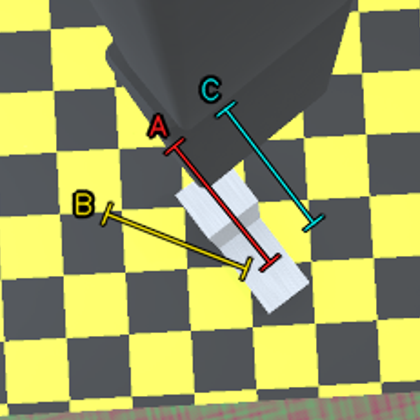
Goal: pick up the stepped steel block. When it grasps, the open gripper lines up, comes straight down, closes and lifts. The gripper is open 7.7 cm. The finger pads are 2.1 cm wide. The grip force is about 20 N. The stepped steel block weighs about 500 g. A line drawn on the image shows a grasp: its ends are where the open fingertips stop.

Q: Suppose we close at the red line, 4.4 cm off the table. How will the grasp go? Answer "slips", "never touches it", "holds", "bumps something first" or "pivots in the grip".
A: holds
